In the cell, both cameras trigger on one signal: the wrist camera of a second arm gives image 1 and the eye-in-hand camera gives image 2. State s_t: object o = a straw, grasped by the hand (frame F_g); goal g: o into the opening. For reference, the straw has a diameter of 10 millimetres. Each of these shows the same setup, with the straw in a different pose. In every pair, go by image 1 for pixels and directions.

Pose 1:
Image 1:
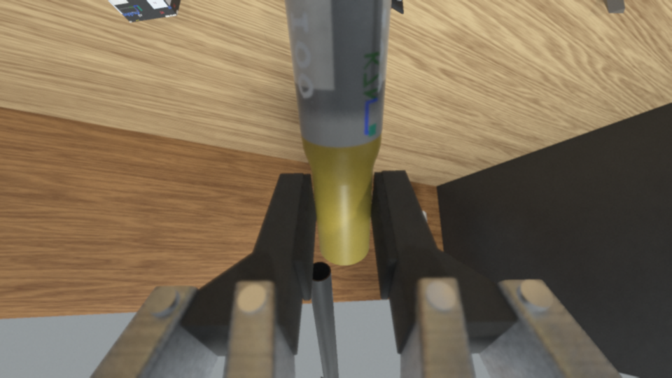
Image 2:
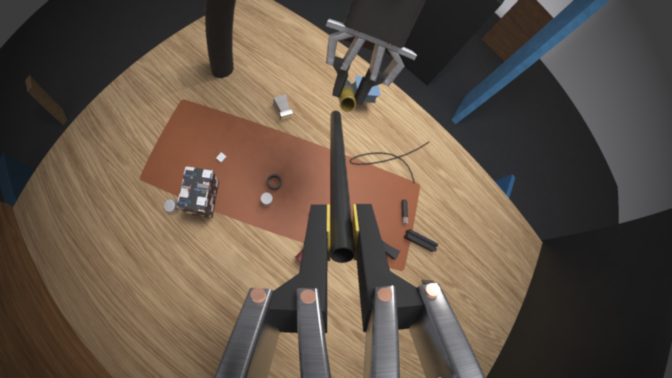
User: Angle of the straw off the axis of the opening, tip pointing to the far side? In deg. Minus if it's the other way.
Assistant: 0
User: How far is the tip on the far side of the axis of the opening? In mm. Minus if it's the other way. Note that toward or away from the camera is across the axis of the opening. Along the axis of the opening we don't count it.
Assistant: +8.7
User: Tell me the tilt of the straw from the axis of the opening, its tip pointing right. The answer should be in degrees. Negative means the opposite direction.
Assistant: 0
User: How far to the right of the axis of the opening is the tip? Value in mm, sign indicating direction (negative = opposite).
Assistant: -10.1
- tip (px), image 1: (319, 271)
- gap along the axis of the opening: 23.7 mm

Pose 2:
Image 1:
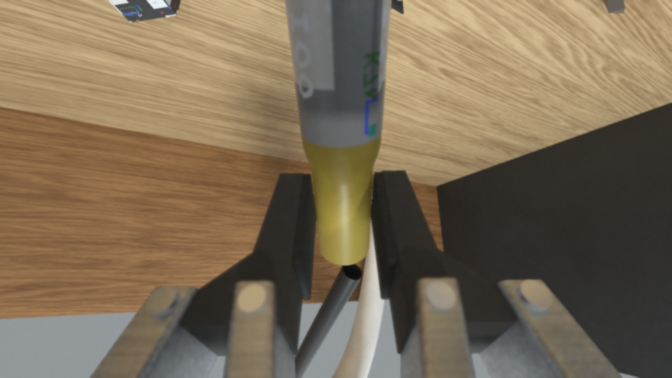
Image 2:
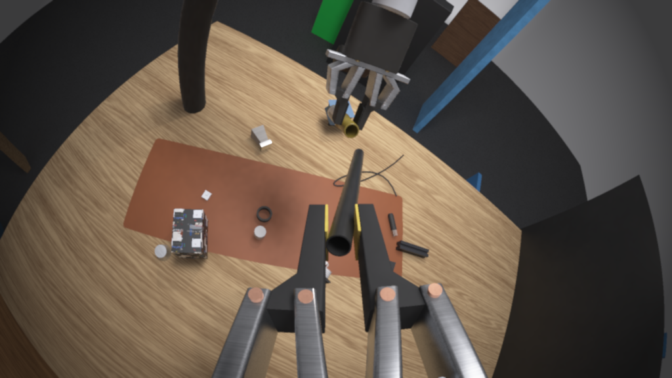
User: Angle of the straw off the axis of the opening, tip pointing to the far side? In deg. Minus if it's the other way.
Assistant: +5
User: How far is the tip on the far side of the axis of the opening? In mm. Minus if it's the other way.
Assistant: +13.2
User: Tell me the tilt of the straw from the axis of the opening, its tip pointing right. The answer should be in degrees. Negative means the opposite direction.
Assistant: +21
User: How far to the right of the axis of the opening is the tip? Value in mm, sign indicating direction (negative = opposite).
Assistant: +3.0
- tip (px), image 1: (352, 270)
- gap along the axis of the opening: 30.8 mm

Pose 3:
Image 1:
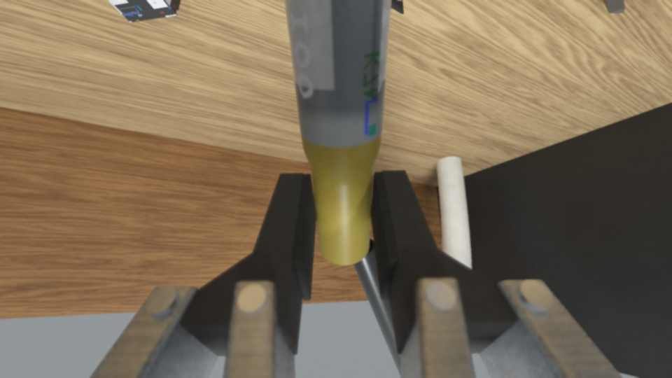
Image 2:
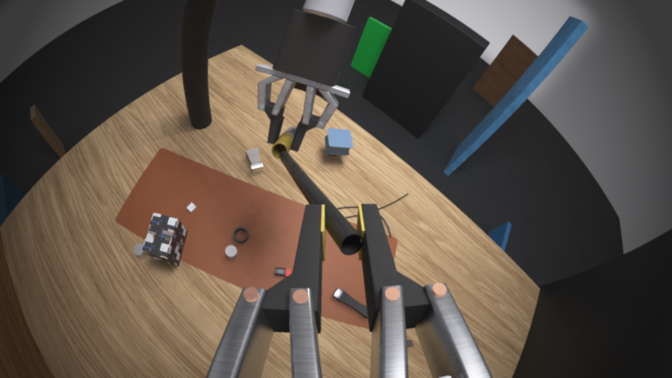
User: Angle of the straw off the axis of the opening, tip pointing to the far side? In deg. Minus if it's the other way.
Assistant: +8
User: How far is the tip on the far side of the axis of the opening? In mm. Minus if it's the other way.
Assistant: +3.0
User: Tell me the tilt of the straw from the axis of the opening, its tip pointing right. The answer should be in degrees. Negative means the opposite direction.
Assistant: -18
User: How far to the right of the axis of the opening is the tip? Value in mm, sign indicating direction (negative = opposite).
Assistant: +5.9
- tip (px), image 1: (361, 246)
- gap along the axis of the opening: 3.7 mm

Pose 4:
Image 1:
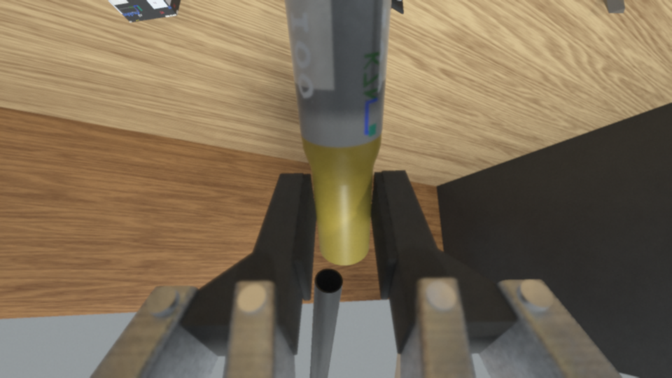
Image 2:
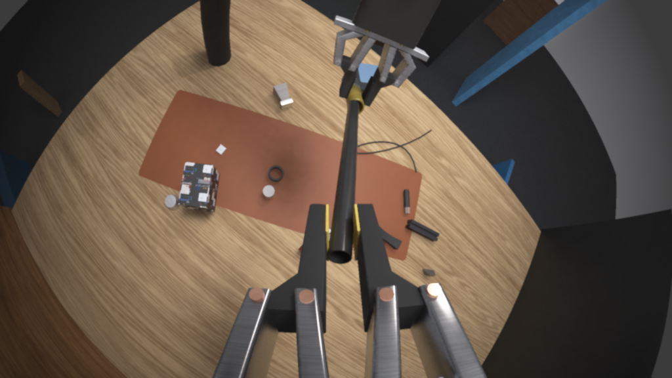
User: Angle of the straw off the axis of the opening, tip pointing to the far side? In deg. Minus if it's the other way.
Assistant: -2
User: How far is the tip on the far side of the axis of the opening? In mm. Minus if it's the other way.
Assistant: -4.9
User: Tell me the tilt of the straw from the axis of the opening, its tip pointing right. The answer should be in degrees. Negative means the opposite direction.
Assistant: +6
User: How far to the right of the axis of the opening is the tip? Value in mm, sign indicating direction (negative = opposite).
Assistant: -6.0
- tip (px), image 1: (328, 280)
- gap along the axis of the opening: 11.7 mm

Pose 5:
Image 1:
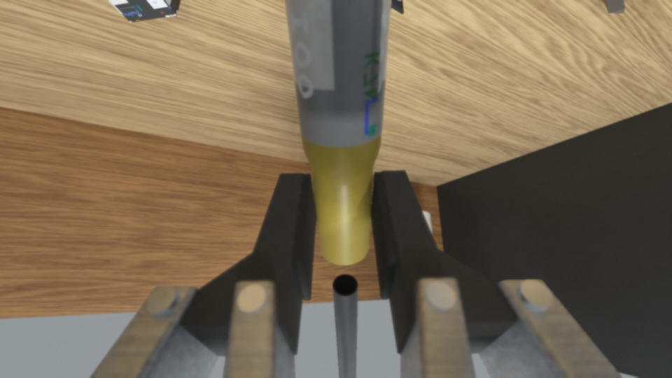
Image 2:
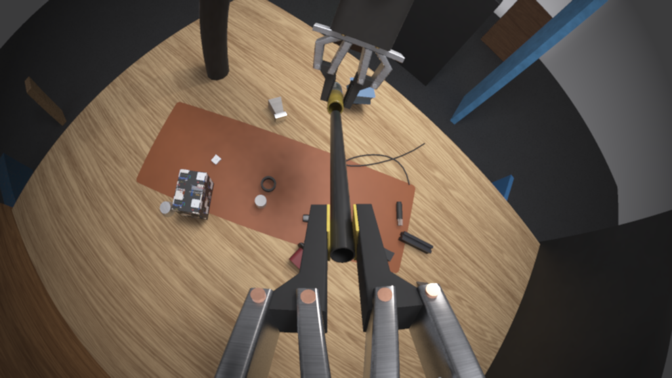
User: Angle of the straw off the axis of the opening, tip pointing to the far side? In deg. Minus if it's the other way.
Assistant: 0
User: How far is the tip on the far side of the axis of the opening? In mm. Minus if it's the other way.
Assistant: 0.0
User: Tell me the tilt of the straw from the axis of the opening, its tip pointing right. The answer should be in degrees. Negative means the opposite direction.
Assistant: 0
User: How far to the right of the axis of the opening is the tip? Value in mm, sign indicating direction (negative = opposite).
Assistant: 0.0
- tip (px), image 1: (345, 284)
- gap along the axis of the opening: 21.9 mm
